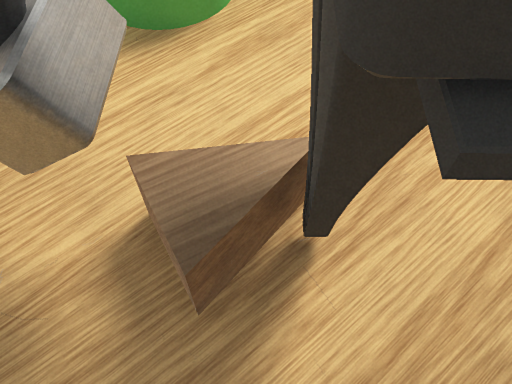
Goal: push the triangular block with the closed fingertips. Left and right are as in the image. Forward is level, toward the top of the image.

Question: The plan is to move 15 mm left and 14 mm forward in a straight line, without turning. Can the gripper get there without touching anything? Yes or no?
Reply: No
